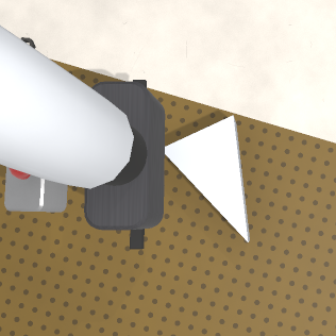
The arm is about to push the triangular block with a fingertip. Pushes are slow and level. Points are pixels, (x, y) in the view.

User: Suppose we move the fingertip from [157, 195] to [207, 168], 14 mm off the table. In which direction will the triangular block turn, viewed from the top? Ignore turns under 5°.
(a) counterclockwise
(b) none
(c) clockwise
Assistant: c
